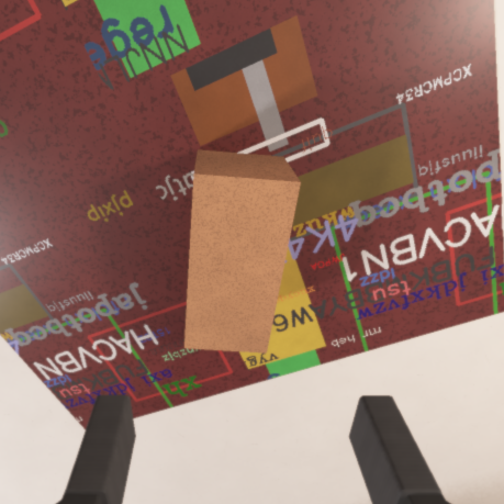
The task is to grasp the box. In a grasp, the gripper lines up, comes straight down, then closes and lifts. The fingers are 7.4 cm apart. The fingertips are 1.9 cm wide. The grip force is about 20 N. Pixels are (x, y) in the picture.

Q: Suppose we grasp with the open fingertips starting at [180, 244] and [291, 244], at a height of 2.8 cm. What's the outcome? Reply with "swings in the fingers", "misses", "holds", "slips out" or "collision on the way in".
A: holds
